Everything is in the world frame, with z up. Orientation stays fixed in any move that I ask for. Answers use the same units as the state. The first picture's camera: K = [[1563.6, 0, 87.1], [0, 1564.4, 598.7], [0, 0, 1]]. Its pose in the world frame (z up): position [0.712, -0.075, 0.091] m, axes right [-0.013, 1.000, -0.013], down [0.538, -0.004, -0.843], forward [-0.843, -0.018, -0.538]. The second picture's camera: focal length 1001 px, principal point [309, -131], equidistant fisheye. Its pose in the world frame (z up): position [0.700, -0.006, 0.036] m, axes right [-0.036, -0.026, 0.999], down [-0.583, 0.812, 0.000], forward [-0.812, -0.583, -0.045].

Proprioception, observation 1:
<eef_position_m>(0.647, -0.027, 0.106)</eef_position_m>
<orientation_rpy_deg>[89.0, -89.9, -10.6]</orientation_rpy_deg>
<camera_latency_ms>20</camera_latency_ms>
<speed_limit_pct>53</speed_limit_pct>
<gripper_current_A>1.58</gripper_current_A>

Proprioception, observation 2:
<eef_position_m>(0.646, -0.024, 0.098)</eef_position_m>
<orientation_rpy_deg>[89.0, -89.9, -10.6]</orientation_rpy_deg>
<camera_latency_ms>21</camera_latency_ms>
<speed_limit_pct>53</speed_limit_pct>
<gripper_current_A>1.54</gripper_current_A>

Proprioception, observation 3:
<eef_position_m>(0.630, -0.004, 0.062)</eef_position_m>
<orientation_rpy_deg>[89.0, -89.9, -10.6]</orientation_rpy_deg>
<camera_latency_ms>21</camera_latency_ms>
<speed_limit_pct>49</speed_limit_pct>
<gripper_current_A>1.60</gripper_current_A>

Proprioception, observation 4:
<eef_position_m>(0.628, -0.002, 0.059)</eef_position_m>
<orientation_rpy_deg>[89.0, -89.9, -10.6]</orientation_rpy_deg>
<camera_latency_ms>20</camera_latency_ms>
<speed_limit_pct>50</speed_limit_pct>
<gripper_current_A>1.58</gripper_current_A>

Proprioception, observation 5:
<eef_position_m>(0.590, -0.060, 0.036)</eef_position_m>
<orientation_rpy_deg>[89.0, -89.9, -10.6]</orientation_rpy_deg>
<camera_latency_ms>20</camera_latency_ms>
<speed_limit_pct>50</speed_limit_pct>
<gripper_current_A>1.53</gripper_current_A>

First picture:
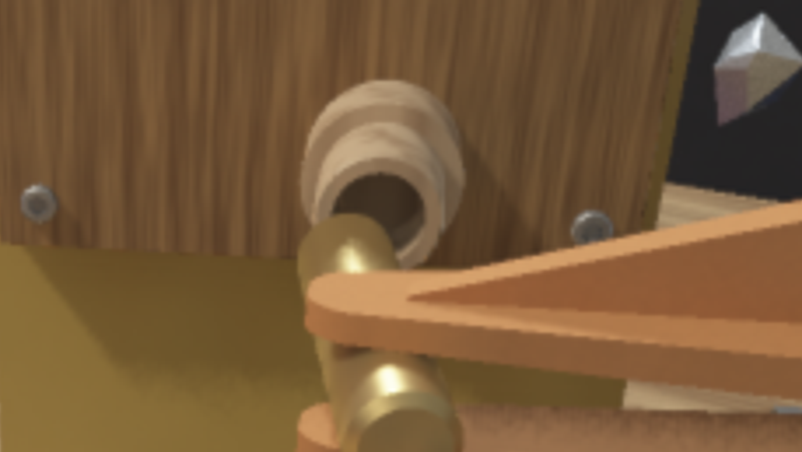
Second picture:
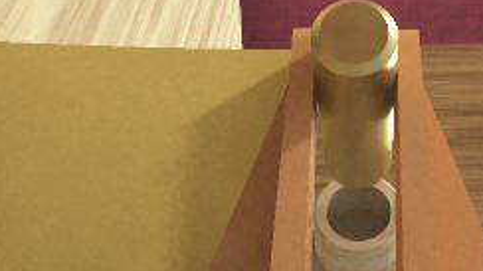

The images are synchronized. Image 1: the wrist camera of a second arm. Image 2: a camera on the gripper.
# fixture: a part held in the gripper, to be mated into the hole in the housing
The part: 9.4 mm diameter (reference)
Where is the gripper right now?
(0.590, -0.060, 0.036)
